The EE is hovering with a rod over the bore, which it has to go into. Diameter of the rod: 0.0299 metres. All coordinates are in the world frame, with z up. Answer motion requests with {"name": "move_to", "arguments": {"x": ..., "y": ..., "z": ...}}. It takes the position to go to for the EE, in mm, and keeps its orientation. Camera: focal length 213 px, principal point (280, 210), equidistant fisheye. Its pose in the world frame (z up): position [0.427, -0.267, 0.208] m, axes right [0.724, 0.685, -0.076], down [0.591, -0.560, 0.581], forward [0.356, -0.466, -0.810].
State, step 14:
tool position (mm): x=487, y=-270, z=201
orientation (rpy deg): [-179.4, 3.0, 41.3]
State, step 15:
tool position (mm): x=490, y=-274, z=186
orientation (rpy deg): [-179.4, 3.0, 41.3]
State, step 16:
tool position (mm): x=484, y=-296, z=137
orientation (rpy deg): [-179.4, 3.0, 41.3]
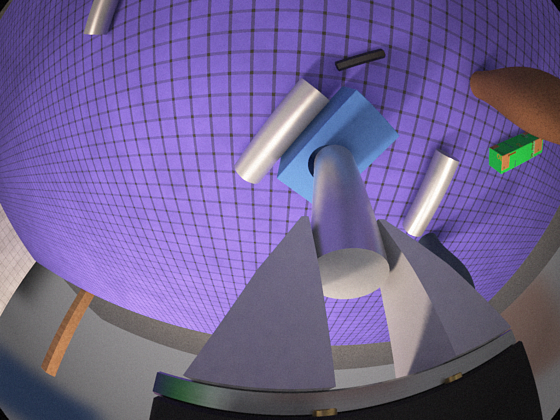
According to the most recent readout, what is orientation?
[-179.4, 3.0, 41.3]

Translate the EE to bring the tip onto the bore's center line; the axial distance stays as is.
{"name": "move_to", "arguments": {"x": 482, "y": -300, "z": 137}}

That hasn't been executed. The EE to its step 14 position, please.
{"name": "move_to", "arguments": {"x": 487, "y": -270, "z": 201}}
